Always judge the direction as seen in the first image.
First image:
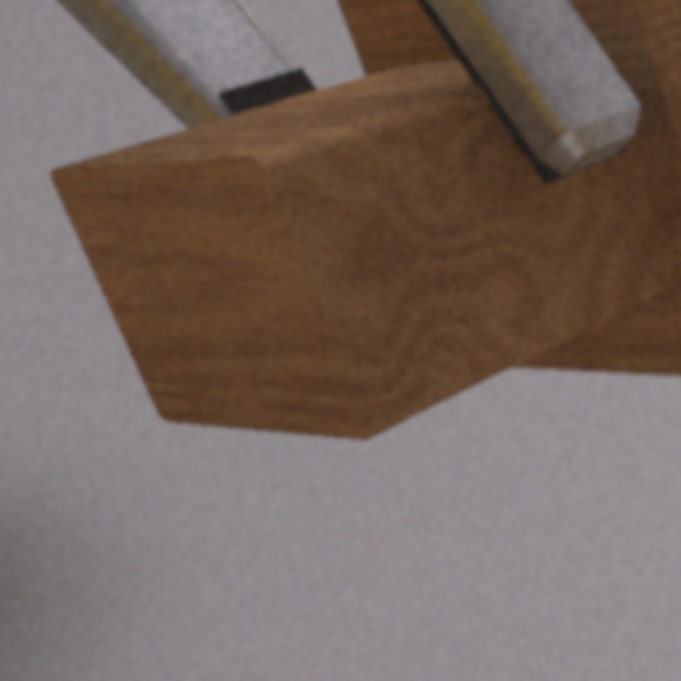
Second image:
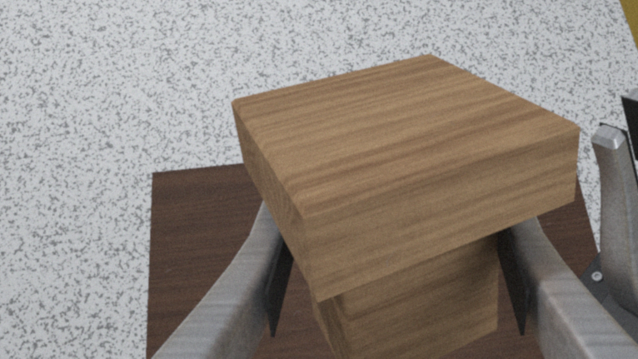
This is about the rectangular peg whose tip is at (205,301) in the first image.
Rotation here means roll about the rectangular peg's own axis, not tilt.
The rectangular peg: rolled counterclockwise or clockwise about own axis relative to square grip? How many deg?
26.7 degrees clockwise
